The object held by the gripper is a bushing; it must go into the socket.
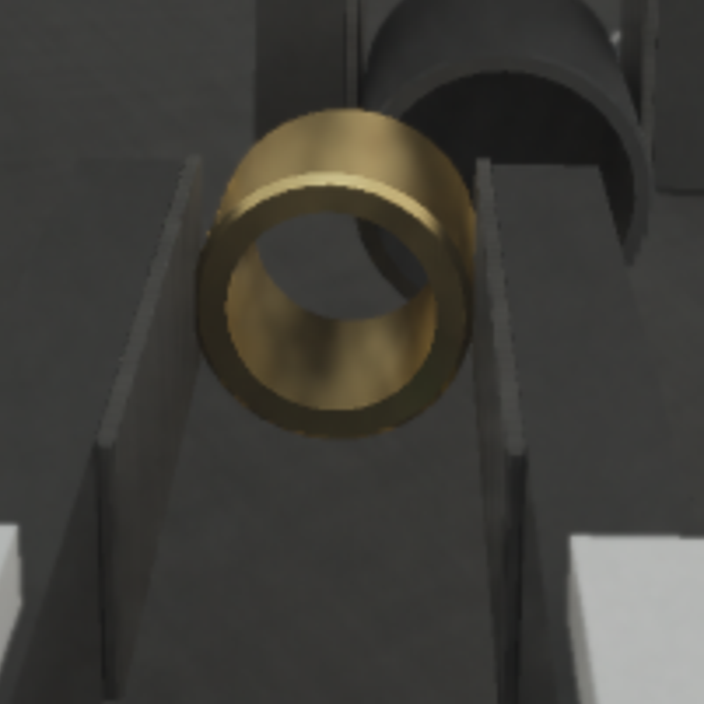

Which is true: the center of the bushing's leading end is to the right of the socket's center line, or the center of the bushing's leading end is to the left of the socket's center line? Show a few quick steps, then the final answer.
Leading end at (347, 232), socket at (502, 195)
Gap along the axis ≈ 1.8 mm
Pushed straight in, it lands at (349, 222)
Its miss has a component of 153.3 px to the left
Scale that way ≈ 11.62 px/mm
Offset = 153.3 / 11.62 = 13.2 mm
Final answer: left
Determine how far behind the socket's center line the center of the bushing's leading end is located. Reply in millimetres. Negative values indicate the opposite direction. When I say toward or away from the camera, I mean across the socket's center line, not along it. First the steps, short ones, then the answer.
Leading end at (347, 232), socket at (502, 195)
Gap along the axis ≈ 1.8 mm
Pushed straight in, it lands at (349, 222)
Its miss has a component of 29.7 px away from the viewer
Scale that way ≈ 10.83 px/mm
Offset = 29.7 / 10.83 = 2.7 mm
Final answer: 2.7
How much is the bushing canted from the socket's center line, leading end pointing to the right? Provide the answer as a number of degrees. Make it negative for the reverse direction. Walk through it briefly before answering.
Leading end at (347, 232)
10 mm back along its center line: (336, 286)
If it were straight, that would be at (340, 291)
The difference has a component of 4.7 px to the left
At about 12.65 px/mm, that's 4.7 / 12.65 = 0.4 mm
Its back end leans asin(0.4 / 10) = 2° that way, so its leading end points to the right
Final answer: 2
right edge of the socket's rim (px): (634, 198)
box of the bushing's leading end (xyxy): [222, 110, 475, 351]
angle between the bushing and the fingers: 4 degrees
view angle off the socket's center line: 25 degrees
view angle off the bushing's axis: 25 degrees
